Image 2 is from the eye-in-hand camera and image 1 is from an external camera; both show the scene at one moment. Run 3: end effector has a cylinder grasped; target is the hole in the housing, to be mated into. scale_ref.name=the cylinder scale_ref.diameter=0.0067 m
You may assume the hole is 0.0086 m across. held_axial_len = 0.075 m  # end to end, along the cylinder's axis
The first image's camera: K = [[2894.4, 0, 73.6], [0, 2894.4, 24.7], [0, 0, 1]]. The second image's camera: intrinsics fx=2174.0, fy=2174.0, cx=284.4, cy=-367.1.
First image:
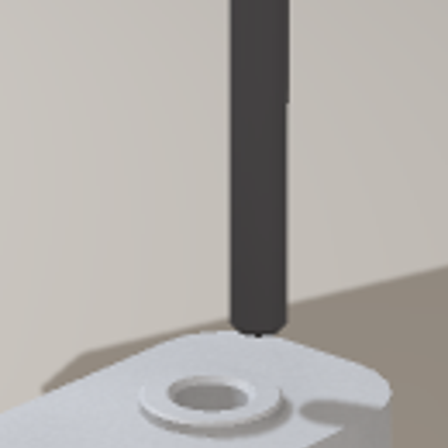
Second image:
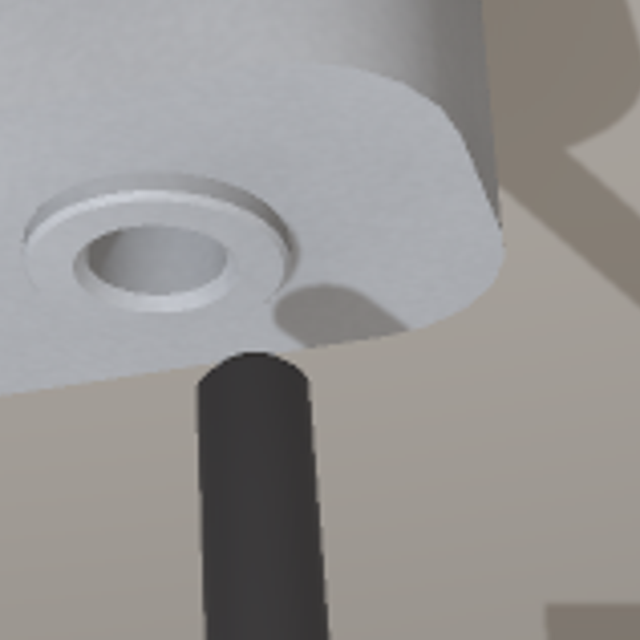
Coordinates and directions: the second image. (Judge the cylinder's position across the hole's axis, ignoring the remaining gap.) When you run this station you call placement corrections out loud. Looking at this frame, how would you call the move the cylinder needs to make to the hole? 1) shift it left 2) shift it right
1

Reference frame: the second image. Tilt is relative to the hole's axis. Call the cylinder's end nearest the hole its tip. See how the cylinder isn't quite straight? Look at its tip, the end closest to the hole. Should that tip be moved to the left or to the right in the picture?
Right

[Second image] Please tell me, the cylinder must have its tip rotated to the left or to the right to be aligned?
To the right.

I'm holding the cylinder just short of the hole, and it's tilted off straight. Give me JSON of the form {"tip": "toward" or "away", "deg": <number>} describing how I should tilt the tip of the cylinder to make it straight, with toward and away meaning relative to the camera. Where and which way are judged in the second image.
{"tip": "toward", "deg": 4.9}
